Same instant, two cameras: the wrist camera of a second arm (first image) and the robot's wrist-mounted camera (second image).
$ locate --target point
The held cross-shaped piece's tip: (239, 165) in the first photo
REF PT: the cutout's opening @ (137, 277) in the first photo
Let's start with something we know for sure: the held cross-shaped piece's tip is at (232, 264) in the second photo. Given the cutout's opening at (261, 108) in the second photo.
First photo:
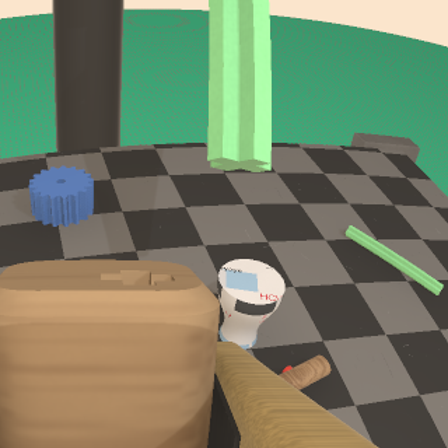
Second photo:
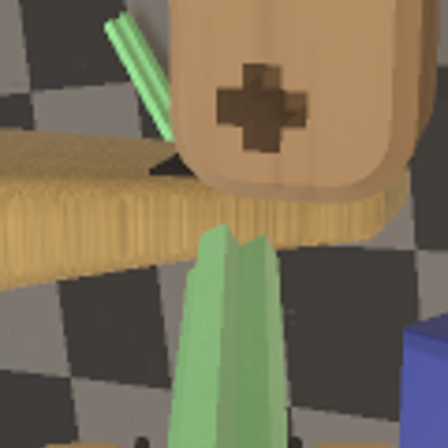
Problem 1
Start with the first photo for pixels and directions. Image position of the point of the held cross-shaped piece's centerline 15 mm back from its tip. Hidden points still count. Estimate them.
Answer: (240, 58)
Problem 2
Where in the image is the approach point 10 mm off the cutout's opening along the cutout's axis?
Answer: (138, 199)
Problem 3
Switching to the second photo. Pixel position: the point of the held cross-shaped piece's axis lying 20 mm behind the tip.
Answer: (230, 341)
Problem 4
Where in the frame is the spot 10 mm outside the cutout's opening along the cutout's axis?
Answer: (241, 126)
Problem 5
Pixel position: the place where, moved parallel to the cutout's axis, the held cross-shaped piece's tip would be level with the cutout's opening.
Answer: (263, 226)
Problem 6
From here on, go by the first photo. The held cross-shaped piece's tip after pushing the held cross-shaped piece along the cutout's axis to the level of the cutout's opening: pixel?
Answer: (233, 279)
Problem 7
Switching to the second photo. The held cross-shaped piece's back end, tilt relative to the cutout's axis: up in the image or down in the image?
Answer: Down
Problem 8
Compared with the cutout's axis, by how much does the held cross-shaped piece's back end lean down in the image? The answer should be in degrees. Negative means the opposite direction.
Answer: +2
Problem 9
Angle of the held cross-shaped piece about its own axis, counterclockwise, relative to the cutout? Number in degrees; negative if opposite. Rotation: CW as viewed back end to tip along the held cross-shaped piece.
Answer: +27
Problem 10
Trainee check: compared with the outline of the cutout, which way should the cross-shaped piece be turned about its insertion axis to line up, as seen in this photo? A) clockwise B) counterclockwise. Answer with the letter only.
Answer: A
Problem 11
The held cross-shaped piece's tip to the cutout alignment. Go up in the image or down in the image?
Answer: Up
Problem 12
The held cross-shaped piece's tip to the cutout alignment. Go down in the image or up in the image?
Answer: Up
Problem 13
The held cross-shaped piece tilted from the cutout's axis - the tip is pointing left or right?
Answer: Left
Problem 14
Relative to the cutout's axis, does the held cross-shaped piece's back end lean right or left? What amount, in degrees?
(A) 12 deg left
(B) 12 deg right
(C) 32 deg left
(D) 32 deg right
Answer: B
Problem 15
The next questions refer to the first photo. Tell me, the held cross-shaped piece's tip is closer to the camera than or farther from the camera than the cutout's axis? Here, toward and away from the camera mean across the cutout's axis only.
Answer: Farther
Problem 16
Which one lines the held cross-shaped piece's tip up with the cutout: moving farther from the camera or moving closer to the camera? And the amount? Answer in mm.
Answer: 2.3 mm closer
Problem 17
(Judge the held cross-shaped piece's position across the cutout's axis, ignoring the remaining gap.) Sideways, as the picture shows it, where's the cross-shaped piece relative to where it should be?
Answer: Too far right
